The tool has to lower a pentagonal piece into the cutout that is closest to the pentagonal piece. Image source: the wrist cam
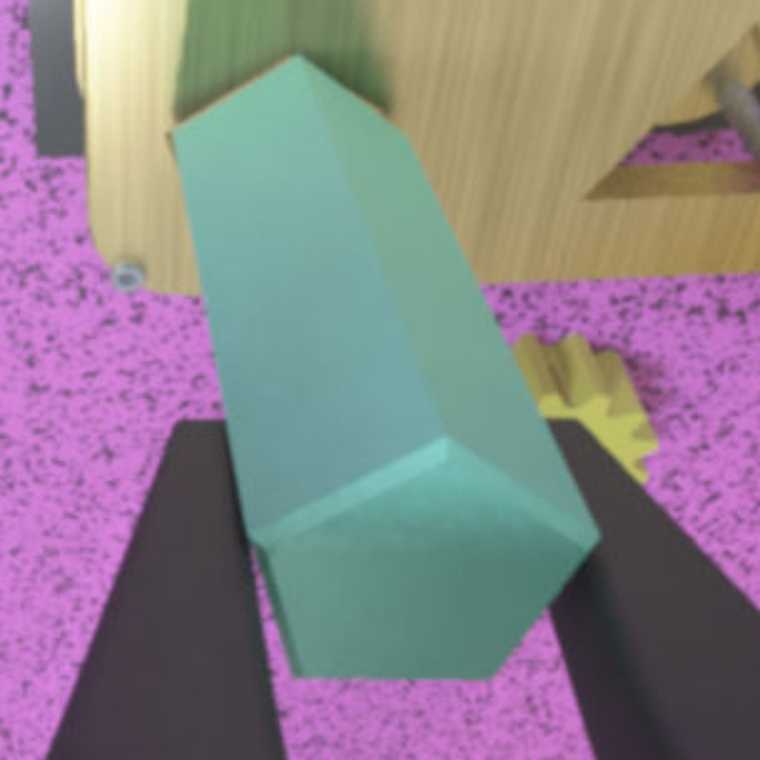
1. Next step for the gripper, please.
Tilt the pentagonal piece's tail end 2 deg left and 9 deg farther from the camera, pivoting on its tip. Twist it 3 deg counterclockwise, as seen from its tail end. Shift the pentagonal piece 1.2 mm farther from the camera. Then push it straight in.
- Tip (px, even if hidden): [283, 162]
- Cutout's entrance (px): [280, 159]
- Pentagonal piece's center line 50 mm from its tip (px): [358, 398]
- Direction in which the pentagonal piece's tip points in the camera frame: [-0.01, -0.55, 0.84]
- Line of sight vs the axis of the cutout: 39 deg
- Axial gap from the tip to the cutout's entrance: 2.4 mm
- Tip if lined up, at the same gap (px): [283, 170]
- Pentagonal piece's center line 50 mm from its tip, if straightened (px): [352, 451]
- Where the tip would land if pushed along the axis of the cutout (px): [281, 152]
